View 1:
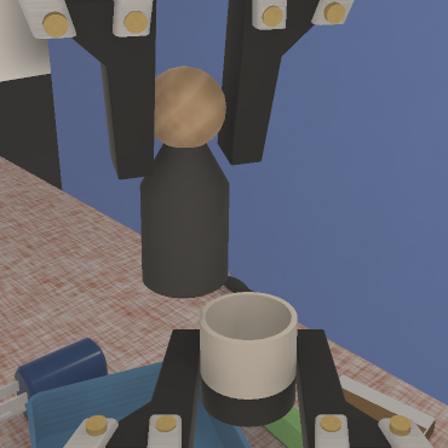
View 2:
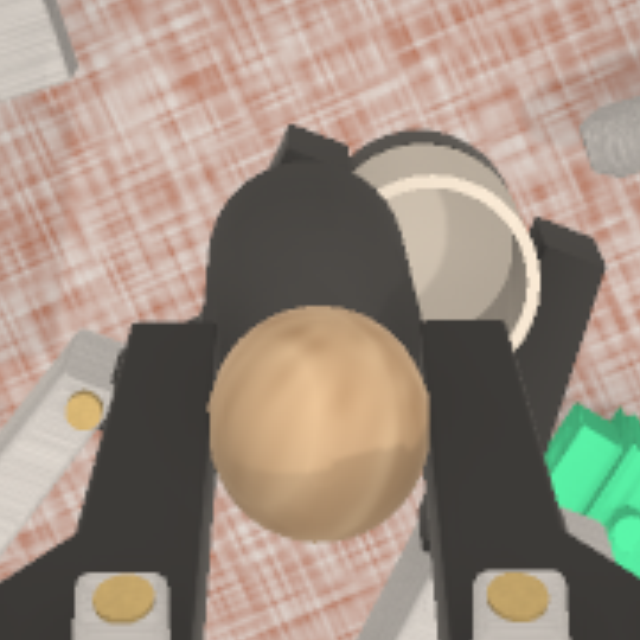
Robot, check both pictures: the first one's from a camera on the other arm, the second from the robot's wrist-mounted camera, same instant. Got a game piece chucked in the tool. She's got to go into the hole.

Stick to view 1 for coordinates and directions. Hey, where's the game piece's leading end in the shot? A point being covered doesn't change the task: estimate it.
[185, 277]
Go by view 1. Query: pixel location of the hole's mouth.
[248, 315]
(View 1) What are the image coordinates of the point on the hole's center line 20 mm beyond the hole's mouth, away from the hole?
[248, 245]
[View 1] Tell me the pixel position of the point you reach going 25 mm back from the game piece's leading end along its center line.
[185, 186]
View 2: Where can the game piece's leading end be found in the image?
[306, 256]
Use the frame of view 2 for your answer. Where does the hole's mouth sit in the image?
[432, 282]
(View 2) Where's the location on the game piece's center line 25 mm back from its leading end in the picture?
[312, 338]
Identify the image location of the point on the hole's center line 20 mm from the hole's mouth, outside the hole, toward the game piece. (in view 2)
[446, 340]
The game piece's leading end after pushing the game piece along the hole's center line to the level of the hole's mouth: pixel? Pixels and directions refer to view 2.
[305, 229]
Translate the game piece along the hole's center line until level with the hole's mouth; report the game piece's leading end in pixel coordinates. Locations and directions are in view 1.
[186, 314]
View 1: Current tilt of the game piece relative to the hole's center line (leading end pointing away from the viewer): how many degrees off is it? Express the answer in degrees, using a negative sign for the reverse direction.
1.4
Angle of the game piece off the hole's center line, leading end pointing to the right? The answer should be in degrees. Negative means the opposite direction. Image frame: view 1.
-1.3
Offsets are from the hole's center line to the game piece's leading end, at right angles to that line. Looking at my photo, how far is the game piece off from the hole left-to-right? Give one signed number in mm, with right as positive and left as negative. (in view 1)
-16.2 mm
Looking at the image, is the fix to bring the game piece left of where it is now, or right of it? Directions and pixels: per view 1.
The fix is to bring it right.
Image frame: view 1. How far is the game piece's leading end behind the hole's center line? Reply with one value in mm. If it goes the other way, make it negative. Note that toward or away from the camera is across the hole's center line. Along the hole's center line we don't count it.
1.5
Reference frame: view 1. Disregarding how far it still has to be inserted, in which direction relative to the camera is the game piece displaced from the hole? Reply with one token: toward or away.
away
